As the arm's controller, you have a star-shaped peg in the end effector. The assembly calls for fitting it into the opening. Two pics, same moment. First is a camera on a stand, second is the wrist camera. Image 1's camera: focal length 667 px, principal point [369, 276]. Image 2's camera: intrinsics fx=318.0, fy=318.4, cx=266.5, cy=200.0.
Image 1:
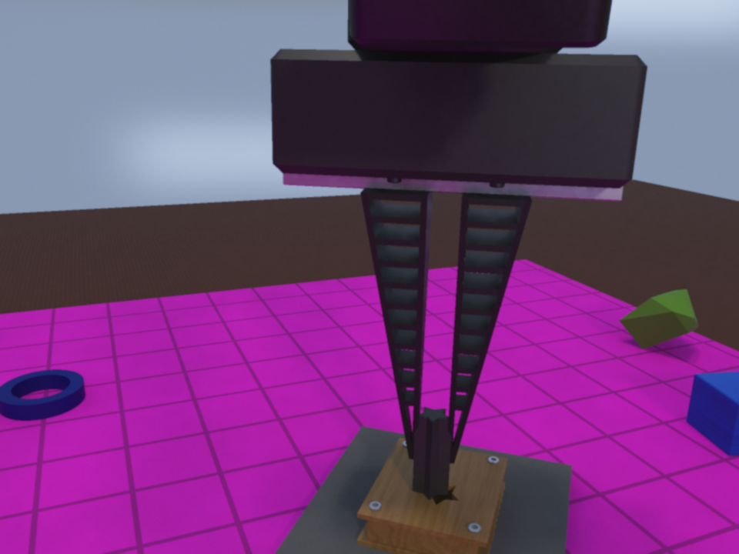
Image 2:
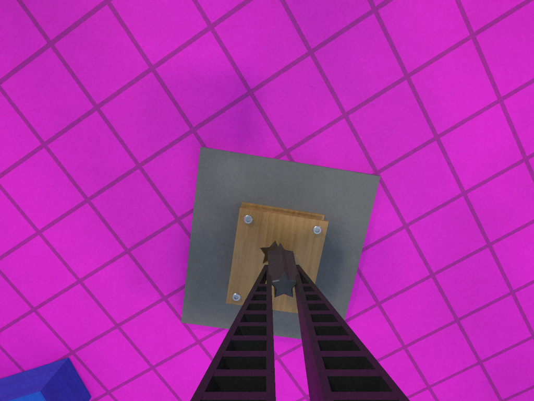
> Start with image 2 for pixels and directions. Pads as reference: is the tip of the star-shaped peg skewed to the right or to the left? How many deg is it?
Left, 1 degree

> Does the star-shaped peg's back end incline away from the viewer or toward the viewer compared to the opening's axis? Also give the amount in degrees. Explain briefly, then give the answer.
If it were straight, the star-shaped peg would be seen about 24° from end-on
It's seen about 25° from end-on
Its back end leans 25 - 24 = 1° away from the viewer, so its tip points toward the viewer
Final answer: Away, 1 degree

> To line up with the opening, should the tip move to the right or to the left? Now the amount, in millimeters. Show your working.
Tip at [280, 254], opening at [272, 254]
Gap along the axis ≈ 0.3 mm
Pushed straight in, it lands at [280, 254]
Its miss has a component of 7.2 px to the right
Scale that way ≈ 1.75 px/mm
Offset = 7.2 / 1.75 = 4.1 mm
Final answer: Left, 4.1 mm

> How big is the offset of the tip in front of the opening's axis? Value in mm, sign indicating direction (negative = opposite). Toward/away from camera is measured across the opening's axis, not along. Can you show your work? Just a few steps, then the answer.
Image 2: tip at [280, 254], opening at [272, 254]
Image 1: tip at [430, 490], opening at [440, 492]
Let g be the gap along the axis, d the offset away from image 2's camera, and s the offset to the right in image 2
s ≈ 4.1 mm
In image 2 it looks 0.6 mm out along the axis: 0.4 g + 0.92 d - 0.03 s = 0.6
In image 1 it looks 0.5 mm out along the axis: 0.82 g + 0.57 d - 0.03 s = 0.5
Solving: g = 0.3 mm, d = 0.7 mm
Final answer: -0.7

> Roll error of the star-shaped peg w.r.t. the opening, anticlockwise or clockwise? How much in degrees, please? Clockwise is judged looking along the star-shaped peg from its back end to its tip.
Anticlockwise, 9 degrees
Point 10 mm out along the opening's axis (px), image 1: [441, 471]
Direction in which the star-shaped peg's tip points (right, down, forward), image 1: [-0.01, 0.96, 0.27]
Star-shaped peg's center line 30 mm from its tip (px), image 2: [283, 281]
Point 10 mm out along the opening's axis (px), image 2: [273, 261]
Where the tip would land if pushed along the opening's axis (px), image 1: [430, 491]
